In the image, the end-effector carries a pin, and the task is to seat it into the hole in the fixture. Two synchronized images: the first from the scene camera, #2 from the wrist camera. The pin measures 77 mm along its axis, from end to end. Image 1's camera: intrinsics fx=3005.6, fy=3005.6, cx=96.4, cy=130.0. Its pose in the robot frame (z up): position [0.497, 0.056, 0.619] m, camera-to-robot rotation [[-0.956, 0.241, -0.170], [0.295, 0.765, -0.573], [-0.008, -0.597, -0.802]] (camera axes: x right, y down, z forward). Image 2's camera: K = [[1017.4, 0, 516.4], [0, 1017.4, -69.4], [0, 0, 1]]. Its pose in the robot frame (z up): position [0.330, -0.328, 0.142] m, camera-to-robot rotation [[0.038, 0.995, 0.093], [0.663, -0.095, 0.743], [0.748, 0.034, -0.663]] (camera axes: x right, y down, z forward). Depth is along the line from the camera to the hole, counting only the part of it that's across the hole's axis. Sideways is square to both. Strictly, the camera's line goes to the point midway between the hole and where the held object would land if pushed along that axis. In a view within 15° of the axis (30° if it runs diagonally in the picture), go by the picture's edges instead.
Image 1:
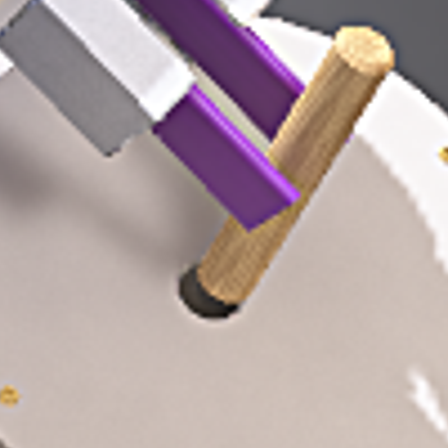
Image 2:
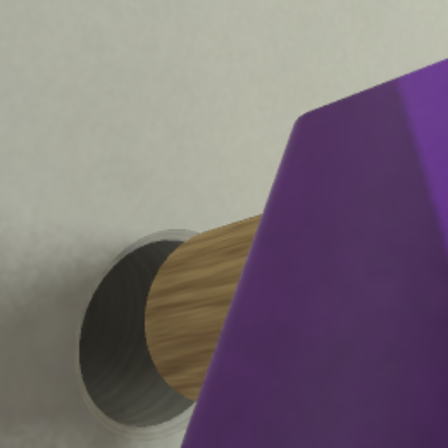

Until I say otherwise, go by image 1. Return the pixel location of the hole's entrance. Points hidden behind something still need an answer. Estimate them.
(211, 289)

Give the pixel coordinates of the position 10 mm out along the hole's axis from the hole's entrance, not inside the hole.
(222, 267)

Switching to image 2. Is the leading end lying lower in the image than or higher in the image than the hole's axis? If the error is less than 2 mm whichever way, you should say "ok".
ok

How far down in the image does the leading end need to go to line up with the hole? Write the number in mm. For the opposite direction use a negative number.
2

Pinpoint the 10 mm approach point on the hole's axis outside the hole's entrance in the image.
(247, 341)

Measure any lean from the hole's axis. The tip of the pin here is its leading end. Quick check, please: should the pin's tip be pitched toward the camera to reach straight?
Yes

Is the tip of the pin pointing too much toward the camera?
No

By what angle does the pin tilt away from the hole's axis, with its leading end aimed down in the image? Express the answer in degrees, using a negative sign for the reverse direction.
7

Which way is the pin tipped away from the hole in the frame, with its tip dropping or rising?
dropping

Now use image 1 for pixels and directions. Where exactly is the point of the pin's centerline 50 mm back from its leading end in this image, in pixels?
(313, 134)

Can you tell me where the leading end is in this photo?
(223, 283)

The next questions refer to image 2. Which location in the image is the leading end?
(216, 315)

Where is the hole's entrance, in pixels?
(166, 331)

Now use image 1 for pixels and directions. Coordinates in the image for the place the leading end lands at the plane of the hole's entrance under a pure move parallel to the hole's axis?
(217, 294)

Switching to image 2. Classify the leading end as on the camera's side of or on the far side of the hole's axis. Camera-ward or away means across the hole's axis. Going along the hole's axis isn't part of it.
far side

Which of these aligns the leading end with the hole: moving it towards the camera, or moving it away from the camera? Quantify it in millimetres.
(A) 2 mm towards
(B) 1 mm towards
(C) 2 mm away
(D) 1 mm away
B

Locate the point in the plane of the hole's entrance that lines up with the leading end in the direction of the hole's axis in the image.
(178, 311)
